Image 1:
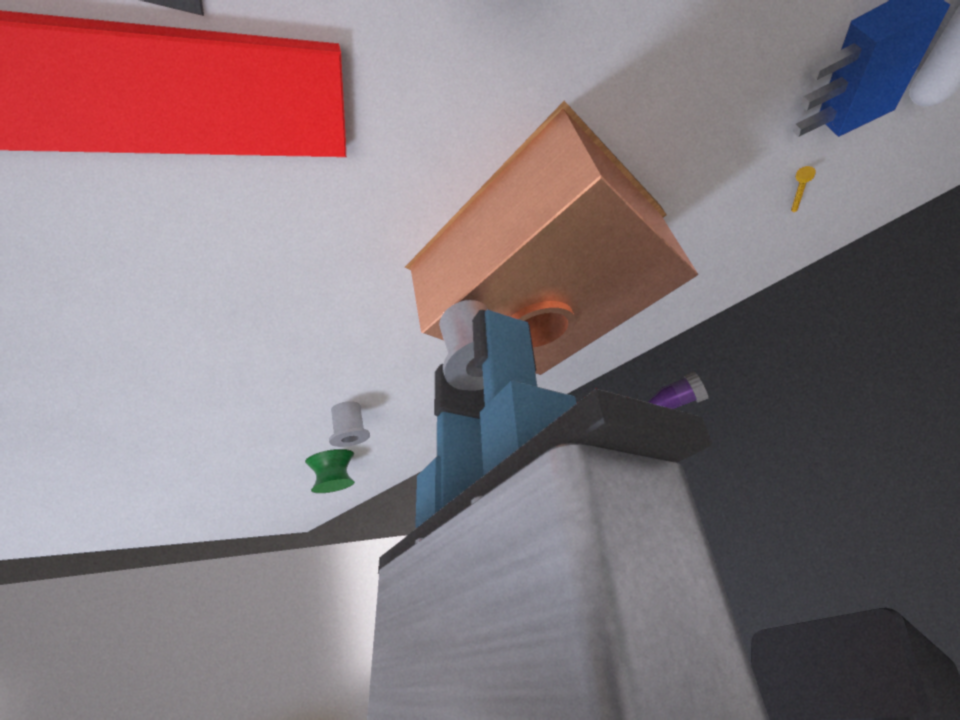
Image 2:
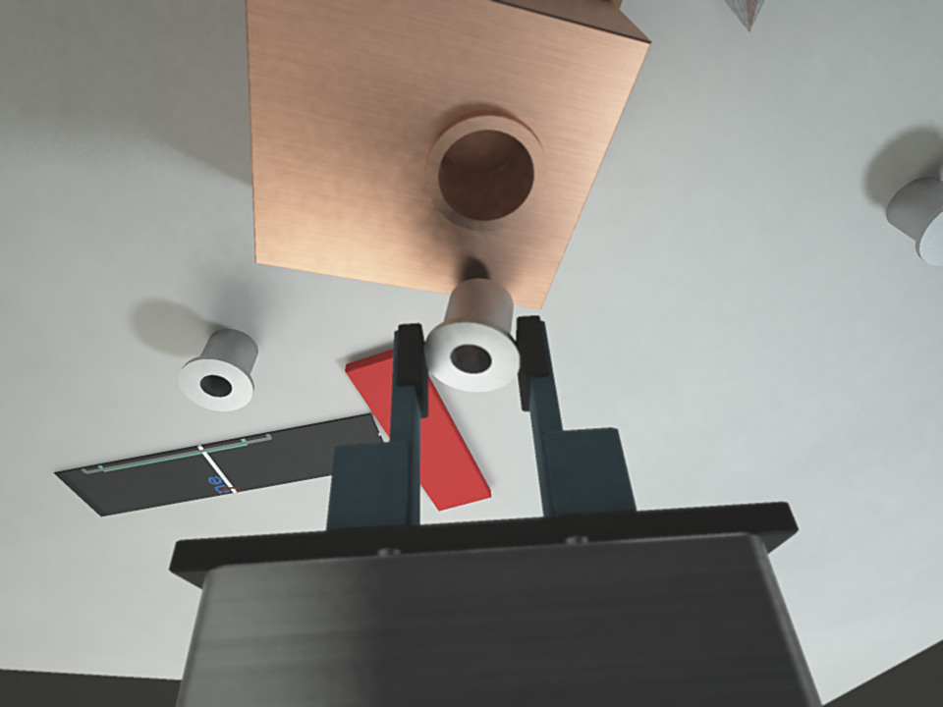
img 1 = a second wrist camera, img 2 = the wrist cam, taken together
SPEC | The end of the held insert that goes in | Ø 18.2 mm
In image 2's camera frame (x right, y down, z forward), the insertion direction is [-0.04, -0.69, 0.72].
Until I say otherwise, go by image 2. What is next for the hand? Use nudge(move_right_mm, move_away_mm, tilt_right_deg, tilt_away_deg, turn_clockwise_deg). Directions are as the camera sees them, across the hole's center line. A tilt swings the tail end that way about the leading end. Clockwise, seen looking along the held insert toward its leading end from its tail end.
nudge(4.7, -35.7, 10, 0, 0)
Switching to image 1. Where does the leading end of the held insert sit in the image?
[465, 320]
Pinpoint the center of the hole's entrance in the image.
[540, 331]
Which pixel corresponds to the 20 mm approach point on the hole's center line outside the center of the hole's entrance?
[554, 373]
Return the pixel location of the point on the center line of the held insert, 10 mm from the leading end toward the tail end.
[472, 340]
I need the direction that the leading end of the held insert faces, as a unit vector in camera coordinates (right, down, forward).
[-0.27, -0.72, 0.63]
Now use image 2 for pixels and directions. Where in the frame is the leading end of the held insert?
[481, 304]
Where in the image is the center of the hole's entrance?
[486, 178]
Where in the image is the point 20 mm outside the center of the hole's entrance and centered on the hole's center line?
[492, 221]
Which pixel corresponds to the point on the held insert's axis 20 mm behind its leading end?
[471, 354]
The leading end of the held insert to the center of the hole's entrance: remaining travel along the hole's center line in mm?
3 mm
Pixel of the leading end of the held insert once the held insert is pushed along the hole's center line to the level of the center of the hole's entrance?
[480, 298]
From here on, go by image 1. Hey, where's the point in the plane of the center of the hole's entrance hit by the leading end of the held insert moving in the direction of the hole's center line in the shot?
[463, 313]
